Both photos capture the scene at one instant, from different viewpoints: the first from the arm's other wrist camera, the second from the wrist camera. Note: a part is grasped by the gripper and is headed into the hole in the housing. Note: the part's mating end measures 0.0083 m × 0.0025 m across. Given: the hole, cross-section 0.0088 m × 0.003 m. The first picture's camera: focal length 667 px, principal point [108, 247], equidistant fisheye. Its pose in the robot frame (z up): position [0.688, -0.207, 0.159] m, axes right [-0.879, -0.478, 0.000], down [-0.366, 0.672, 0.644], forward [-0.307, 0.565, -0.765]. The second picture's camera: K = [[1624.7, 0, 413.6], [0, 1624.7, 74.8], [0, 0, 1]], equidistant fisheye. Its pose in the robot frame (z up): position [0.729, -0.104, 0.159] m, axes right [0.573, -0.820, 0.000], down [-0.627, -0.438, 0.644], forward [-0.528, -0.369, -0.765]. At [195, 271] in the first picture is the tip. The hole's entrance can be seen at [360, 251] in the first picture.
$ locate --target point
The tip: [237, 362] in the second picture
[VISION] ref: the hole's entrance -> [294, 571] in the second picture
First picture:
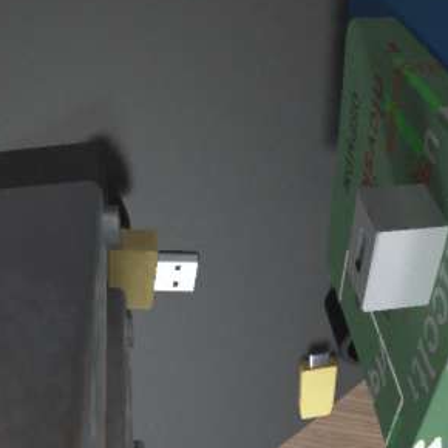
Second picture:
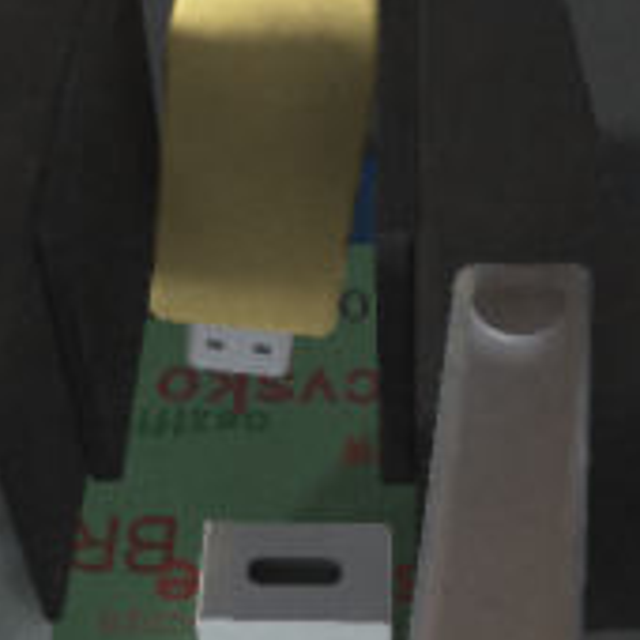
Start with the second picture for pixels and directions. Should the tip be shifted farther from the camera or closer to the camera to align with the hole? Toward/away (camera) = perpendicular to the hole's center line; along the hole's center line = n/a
closer
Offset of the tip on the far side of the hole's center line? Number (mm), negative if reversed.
2.4
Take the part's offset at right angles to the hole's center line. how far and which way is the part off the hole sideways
2.7 mm left
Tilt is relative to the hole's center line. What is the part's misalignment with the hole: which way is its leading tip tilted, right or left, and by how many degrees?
Left, 8 degrees
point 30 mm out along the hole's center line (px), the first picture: [182, 267]
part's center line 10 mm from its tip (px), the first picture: [136, 270]
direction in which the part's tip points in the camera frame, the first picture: [1.00, 0.03, 0.02]
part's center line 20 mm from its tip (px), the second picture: [257, 181]
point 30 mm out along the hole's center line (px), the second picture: [272, 362]
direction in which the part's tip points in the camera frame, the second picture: [-0.15, 0.76, 0.64]
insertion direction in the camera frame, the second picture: [0.00, 0.77, 0.64]
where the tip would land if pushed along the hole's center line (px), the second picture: [262, 553]
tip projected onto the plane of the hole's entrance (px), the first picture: [354, 257]
